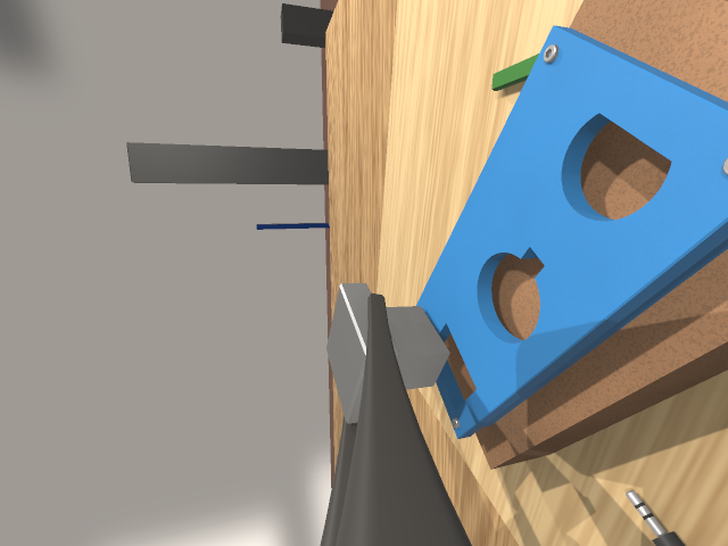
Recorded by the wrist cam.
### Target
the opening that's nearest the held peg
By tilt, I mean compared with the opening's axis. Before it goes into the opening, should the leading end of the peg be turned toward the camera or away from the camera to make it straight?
toward

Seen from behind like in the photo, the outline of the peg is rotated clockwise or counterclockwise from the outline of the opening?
counterclockwise

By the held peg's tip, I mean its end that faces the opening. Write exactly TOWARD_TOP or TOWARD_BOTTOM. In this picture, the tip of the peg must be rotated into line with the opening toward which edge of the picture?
TOWARD_TOP

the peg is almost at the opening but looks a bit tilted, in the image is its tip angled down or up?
its tip is angled down.

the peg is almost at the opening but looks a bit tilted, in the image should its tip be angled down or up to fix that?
its tip should be angled up.

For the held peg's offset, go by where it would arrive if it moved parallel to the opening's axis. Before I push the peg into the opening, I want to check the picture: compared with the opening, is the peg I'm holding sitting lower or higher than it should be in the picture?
higher

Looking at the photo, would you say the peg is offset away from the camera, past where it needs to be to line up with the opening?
Yes

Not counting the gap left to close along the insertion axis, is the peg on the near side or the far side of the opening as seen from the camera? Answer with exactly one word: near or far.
far
